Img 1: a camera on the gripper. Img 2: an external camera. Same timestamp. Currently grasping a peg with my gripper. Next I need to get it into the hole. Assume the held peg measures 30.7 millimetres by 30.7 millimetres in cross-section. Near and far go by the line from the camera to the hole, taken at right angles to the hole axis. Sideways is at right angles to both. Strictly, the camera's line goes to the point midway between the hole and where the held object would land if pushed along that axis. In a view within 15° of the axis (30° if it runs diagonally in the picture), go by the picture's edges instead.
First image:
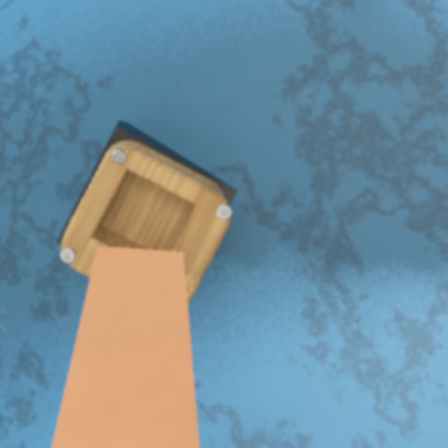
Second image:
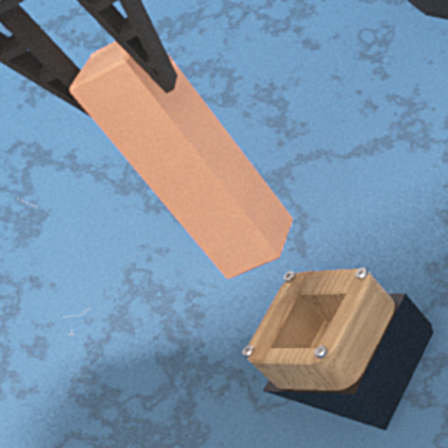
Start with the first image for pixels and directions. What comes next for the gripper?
Tilt the peg's tail end 8.0 degrees to the near side, pivoting on its leading end. Turn it 23.5 degrees clockwise, as seen from its tail end. Shift the peg 12 mm to the near side. Then guide it straight in.
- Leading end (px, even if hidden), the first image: (137, 286)
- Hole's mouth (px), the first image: (143, 221)
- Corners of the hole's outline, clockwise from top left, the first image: (127, 169), (195, 205), (160, 273), (91, 238)
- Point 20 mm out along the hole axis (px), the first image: (142, 237)
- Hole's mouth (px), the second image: (307, 319)
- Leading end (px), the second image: (261, 250)
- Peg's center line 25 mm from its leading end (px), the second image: (229, 209)
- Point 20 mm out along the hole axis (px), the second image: (282, 293)
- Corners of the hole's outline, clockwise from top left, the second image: (298, 293), (345, 292), (316, 346), (268, 346)
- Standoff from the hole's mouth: 39 mm
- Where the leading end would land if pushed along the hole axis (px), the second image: (311, 302)
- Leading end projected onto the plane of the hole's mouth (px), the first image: (139, 248)
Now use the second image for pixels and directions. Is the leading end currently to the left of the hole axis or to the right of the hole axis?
Right
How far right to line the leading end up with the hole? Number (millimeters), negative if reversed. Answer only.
-7
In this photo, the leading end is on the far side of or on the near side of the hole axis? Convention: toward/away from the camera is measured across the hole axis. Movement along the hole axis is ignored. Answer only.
Far side
